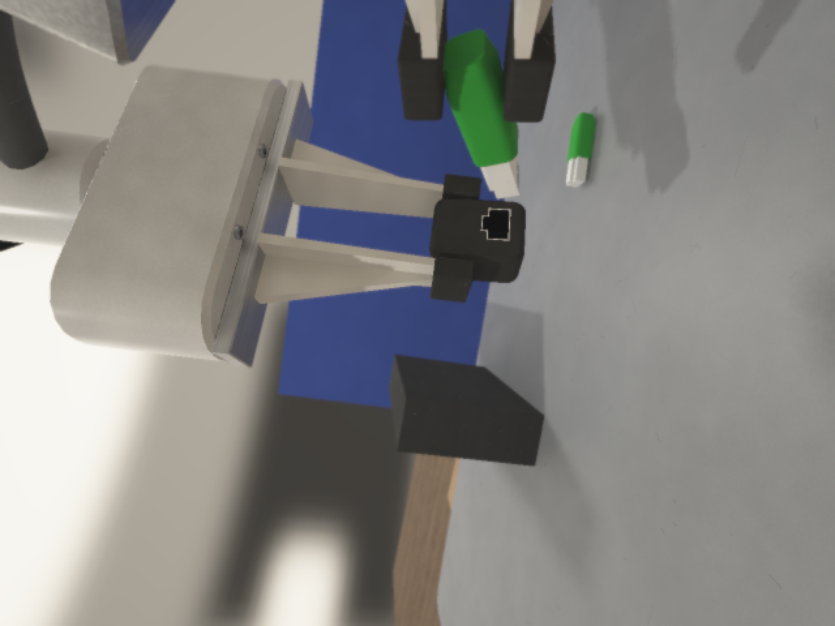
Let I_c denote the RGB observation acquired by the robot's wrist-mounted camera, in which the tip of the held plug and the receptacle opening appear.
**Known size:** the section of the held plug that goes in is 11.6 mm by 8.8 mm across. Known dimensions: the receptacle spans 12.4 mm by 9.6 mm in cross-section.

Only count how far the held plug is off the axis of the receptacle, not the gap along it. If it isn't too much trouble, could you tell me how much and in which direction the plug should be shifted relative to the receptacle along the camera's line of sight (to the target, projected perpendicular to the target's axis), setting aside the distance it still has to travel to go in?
4.1 mm away from the camera
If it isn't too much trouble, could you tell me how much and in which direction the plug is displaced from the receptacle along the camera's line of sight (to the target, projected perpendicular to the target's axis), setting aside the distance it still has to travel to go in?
4.1 mm toward the camera
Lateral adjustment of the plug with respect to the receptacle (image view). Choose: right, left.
Left
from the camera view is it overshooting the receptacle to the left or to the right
to the right
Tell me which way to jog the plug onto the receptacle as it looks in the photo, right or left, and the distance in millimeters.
Left, 0.8 millimeters
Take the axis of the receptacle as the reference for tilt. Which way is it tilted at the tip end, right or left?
right
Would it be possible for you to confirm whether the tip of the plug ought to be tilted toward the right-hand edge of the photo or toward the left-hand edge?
It ought to be tilted toward the left-hand edge.
